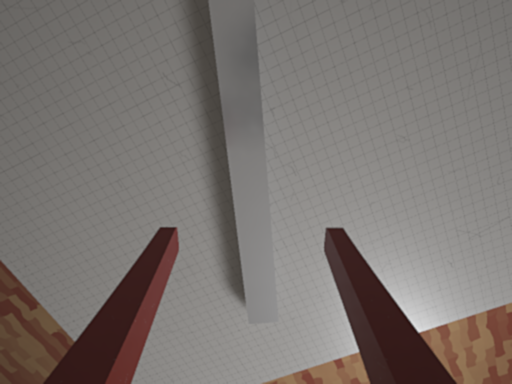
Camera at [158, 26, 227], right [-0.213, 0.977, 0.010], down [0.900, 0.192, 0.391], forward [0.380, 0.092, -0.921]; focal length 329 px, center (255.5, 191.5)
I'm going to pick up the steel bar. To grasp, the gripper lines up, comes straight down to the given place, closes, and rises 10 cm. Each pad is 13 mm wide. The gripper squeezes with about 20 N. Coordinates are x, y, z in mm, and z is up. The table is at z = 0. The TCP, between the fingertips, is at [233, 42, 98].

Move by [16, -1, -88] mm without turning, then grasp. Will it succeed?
Yes

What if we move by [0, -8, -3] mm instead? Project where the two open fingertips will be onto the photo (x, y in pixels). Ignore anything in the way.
[162, 230] and [307, 231]

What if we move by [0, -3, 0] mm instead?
[171, 236] and [318, 236]

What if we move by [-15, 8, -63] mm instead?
[216, 166] and [323, 166]

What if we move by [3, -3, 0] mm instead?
[171, 242] and [316, 243]

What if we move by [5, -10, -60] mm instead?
[180, 191] and [287, 191]

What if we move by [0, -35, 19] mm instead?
[75, 247] and [247, 247]

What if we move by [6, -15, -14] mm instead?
[151, 227] and [286, 227]

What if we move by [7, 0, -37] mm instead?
[190, 214] and [307, 214]
